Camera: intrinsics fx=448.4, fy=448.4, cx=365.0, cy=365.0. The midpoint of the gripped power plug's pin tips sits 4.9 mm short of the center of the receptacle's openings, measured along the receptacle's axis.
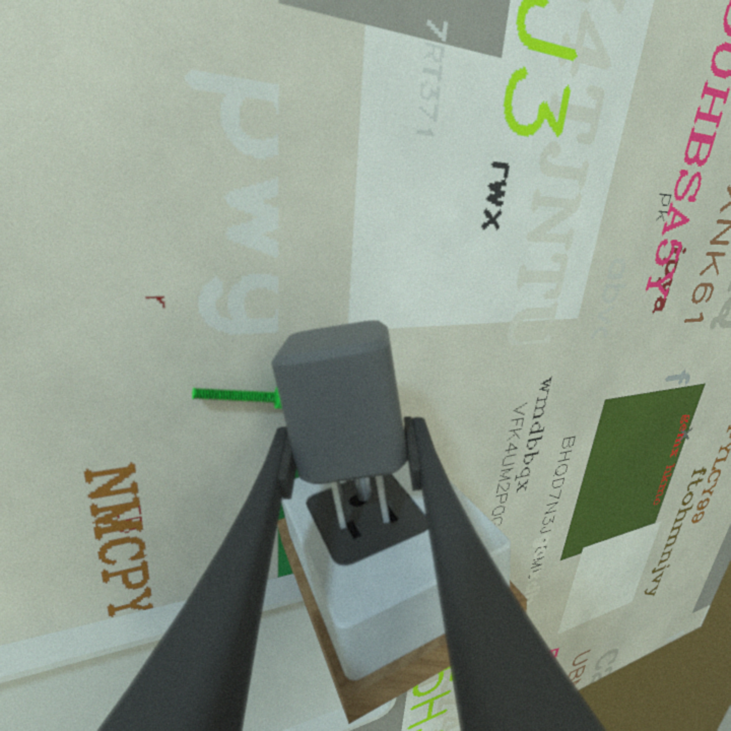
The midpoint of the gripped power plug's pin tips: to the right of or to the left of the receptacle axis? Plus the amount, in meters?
0.0002 m right
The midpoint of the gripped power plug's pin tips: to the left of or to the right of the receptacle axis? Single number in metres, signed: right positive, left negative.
0.0002
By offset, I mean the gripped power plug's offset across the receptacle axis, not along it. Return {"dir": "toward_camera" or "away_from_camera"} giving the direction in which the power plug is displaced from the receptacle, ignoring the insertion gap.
{"dir": "toward_camera"}
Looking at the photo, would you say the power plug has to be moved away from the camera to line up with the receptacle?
Yes
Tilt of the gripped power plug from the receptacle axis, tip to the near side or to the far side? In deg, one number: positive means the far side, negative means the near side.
-7
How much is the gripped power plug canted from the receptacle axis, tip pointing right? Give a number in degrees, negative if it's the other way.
2
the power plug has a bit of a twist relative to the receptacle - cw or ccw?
cw
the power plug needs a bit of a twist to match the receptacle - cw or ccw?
ccw
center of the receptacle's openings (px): (365, 511)
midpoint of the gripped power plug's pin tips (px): (365, 508)
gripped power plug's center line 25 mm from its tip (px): (351, 436)
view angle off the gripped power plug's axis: 55°
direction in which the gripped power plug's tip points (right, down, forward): [0.16, 0.94, 0.30]
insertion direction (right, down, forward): [0.11, 0.90, 0.42]
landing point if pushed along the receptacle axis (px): (367, 520)
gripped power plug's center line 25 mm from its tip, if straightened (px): (355, 441)
